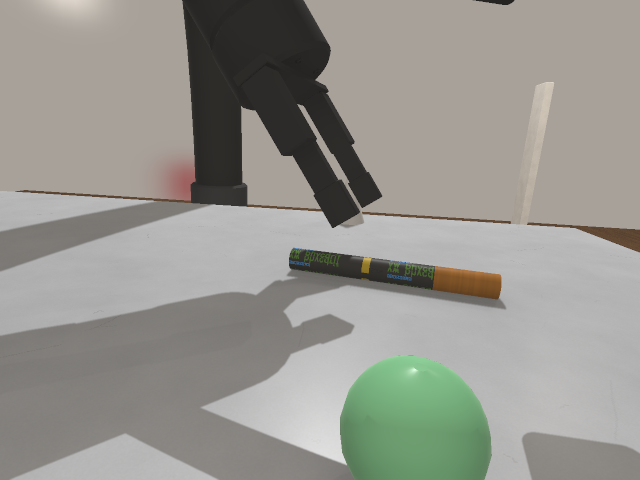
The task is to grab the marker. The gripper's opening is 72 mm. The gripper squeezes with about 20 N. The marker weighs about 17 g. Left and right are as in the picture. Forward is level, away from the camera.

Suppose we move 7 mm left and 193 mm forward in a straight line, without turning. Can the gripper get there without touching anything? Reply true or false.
false
